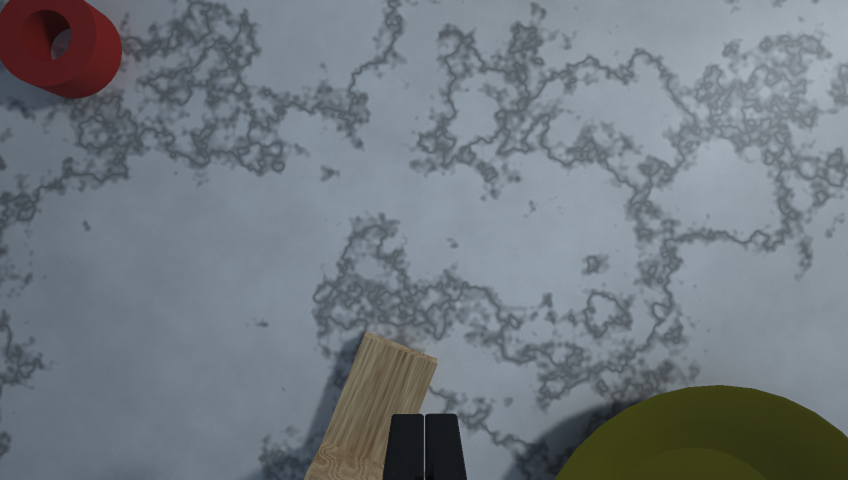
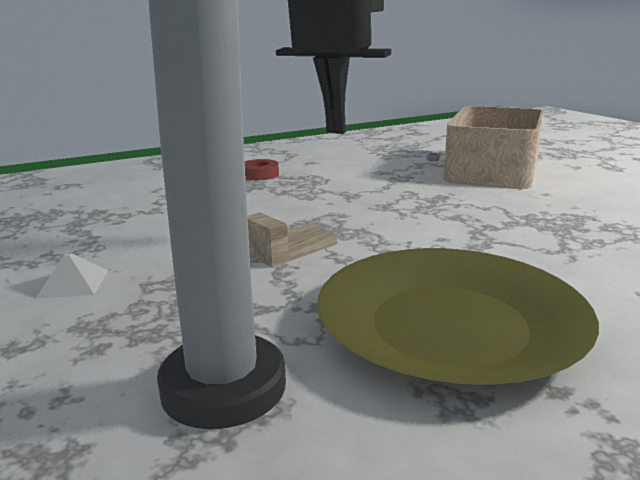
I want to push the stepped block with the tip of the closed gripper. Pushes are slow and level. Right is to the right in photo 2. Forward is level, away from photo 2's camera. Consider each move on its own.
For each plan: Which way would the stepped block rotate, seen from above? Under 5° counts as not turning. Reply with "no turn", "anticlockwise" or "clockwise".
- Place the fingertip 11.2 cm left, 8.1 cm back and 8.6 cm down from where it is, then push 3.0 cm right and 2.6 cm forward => no turn
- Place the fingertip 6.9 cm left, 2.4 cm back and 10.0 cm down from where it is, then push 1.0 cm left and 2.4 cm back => anticlockwise
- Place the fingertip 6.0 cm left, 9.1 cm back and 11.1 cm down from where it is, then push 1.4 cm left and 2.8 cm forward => clockwise
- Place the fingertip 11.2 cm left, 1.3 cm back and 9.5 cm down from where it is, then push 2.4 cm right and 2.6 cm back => anticlockwise
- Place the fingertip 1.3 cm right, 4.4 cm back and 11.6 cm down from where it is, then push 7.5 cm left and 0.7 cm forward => anticlockwise
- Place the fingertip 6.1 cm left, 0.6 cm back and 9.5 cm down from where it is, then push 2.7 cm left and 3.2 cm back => anticlockwise
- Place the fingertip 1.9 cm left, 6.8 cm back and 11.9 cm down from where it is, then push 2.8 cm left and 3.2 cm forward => anticlockwise
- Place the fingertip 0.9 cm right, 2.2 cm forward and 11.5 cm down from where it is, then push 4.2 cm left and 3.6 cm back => no turn
